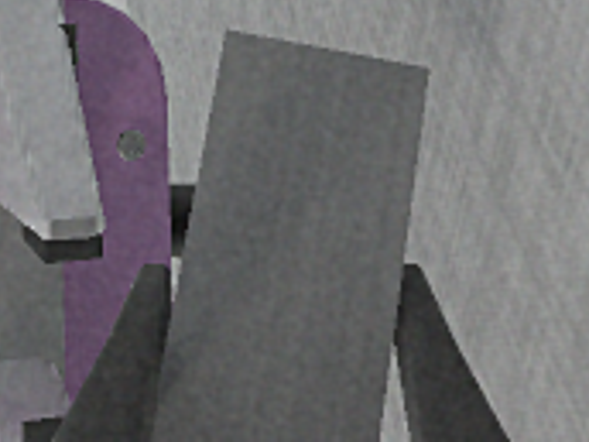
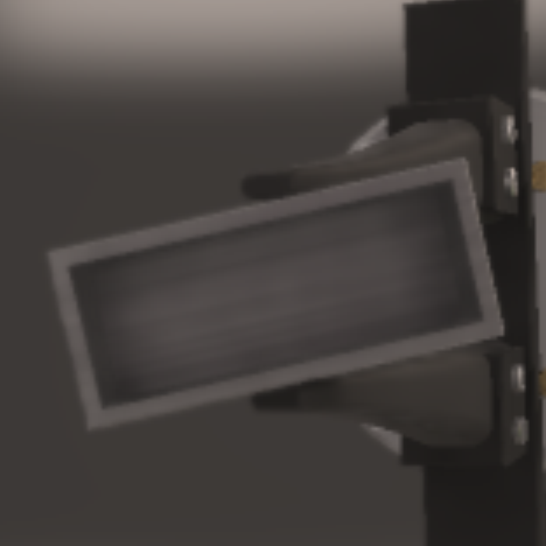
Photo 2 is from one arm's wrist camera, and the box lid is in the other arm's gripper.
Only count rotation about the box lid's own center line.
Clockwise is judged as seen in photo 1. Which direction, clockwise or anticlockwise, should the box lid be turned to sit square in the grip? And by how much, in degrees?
10° anticlockwise
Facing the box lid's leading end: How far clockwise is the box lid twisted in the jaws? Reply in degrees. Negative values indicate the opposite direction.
-10
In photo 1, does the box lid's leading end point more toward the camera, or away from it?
Away
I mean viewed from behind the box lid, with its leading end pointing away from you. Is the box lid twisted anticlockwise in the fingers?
No
